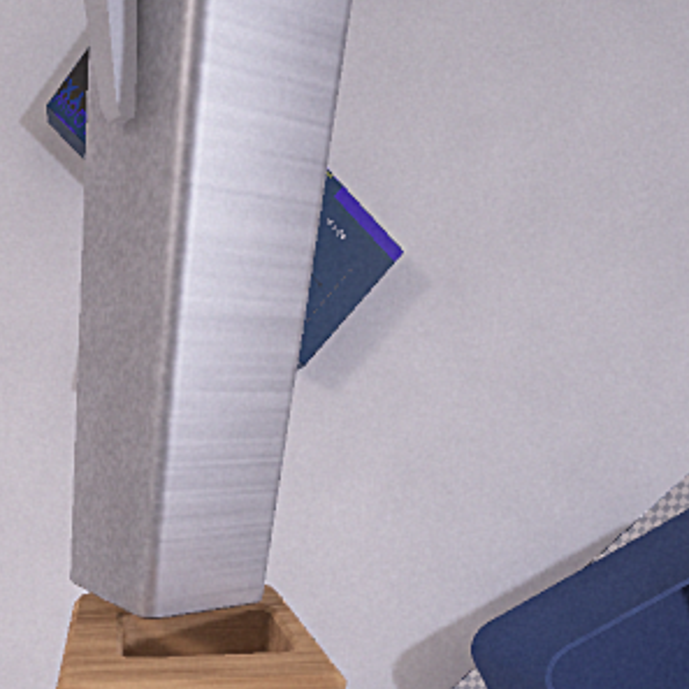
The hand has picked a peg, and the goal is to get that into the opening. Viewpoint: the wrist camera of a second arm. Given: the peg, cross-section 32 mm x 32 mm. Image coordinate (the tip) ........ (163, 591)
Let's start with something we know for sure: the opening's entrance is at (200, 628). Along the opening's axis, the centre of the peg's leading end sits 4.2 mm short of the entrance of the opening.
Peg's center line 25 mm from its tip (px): (174, 472)
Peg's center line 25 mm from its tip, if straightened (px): (161, 472)
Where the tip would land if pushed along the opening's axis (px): (163, 610)
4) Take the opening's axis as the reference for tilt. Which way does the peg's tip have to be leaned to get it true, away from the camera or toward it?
Toward
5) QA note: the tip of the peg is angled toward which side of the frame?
Left
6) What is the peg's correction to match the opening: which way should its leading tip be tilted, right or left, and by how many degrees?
Right, 6 degrees
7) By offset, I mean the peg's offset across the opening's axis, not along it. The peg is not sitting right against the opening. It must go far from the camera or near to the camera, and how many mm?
Near to the camera, by 15 mm.
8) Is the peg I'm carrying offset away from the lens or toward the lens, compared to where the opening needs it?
It's offset away from the lens.
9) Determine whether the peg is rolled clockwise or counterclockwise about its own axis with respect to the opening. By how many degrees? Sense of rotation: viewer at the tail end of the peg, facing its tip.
33° counterclockwise
